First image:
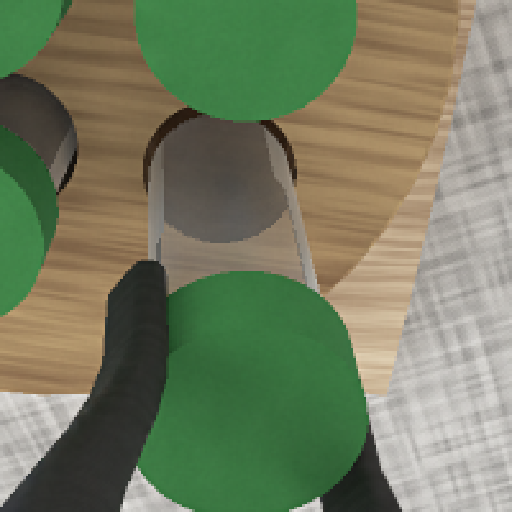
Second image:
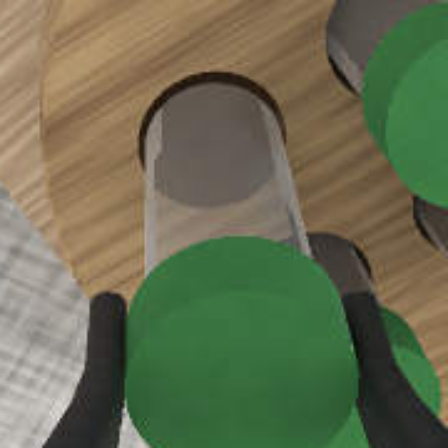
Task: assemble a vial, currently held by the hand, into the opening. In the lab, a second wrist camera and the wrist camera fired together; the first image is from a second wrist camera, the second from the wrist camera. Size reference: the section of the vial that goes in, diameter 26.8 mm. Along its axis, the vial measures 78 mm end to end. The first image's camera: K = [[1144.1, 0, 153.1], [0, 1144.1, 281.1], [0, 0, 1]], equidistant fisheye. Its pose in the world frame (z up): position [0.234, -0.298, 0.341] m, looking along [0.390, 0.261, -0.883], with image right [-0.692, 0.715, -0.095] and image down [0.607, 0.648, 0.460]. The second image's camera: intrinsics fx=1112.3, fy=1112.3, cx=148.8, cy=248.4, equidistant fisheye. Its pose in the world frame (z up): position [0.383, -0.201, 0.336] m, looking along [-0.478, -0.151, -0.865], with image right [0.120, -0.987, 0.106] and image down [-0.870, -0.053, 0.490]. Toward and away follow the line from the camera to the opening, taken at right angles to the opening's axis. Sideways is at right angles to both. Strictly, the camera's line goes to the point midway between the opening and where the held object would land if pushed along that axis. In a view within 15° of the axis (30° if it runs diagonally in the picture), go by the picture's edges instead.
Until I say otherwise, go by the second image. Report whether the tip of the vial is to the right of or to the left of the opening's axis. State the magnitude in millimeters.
0.0 mm
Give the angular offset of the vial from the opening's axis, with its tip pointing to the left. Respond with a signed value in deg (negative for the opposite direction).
-6
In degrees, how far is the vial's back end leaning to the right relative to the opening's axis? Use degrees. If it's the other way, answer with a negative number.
-6
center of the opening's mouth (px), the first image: (219, 173)
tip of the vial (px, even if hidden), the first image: (219, 176)
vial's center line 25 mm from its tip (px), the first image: (226, 238)
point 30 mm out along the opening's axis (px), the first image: (211, 240)
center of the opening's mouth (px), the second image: (212, 141)
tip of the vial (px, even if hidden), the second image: (213, 144)
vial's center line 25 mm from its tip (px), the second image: (220, 204)
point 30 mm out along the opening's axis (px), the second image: (239, 211)
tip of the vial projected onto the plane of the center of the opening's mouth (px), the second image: (212, 141)
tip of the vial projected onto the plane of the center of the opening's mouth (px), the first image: (219, 173)
